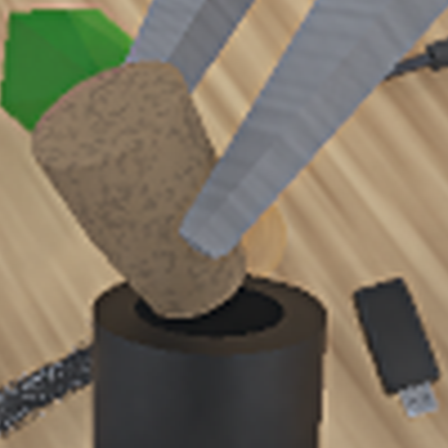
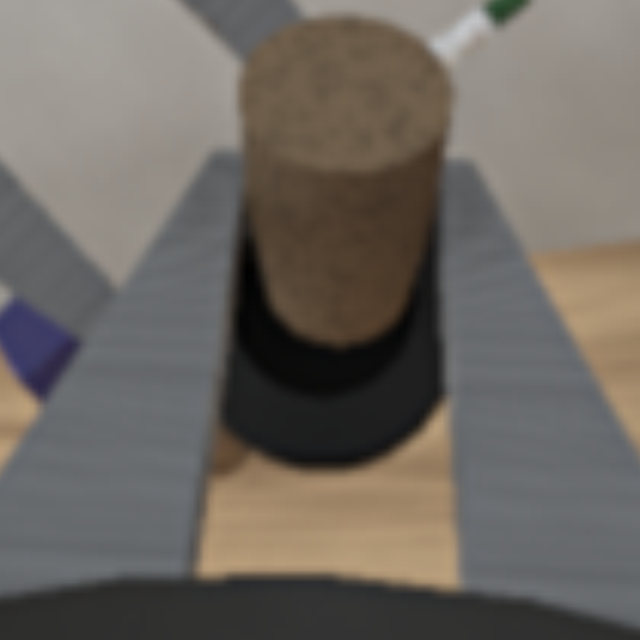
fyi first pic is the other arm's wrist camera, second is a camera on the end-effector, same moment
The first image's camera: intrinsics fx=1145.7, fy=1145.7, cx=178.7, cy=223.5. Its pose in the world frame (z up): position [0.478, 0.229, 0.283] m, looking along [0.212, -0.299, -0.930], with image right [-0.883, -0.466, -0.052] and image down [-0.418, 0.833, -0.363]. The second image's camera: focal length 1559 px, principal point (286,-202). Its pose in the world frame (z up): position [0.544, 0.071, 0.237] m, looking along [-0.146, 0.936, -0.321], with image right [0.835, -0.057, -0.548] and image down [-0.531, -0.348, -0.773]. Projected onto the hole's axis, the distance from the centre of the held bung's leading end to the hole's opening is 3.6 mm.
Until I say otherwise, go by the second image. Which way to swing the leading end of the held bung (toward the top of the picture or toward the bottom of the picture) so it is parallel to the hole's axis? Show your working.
Leading end at (337,283)
20 mm back along its center line: (343,136)
If it were straight, that would be at (338,258)
The difference has a component of 127.9 px toward the top of the picture
At about 12.07 px/mm, that's 127.9 / 12.07 = 10.6 mm
Its rear end leans asin(10.6 / 20) = 32° that way, so its leading end points toward the bottom of the picture
Answer: up
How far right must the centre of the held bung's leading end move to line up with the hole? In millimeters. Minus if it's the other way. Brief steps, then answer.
Leading end at (337,283), hole at (321,297)
Gap along the axis ≈ 3.6 mm
Pushed straight in, it lands at (337,287)
Its miss has a component of 15.9 px right
Scale that way ≈ 10.4 px/mm
Offset = 15.9 / 10.4 = 1.5 mm
Answer: -1.5
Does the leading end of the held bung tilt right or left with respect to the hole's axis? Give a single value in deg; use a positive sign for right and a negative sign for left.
-2
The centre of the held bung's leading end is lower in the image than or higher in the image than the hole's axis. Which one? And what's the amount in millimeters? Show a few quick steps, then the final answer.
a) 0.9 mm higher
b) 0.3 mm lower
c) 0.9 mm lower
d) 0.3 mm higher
Leading end at (337,283), hole at (321,297)
Gap along the axis ≈ 3.6 mm
Pushed straight in, it lands at (337,287)
Its miss has a component of 9.5 px toward the top of the picture
Scale that way ≈ 10.86 px/mm
Offset = 9.5 / 10.86 = 0.9 mm
Answer: a
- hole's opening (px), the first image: (209,308)
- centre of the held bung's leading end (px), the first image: (196,278)
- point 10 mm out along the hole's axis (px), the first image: (212,229)
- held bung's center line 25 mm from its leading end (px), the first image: (108,117)
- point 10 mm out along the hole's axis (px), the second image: (321,286)
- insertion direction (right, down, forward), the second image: [0.03, 0.39, 0.92]
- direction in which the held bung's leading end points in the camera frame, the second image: [-0.01, 0.82, 0.57]
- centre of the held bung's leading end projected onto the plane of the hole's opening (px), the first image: (195,306)
